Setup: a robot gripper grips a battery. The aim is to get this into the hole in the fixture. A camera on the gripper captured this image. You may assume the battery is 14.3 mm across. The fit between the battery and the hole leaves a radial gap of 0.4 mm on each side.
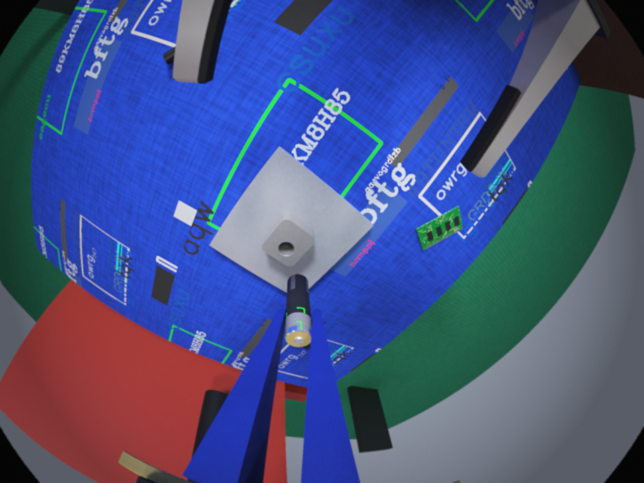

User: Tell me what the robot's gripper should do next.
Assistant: Tilt the battery's back end 3° away from the camera, pivoting on its tip. Shift the battery 10 mm left and 17 mm away from the camera. Then slide it straight in.
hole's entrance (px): (286, 249)
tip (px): (297, 282)
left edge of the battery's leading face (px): (287, 282)
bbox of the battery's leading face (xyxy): [287, 273, 308, 290]
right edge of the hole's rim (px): (293, 249)
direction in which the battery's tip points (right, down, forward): [-0.09, -0.45, 0.89]
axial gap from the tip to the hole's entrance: 72 mm
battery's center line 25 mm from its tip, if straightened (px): (298, 308)
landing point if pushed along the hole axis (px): (297, 233)
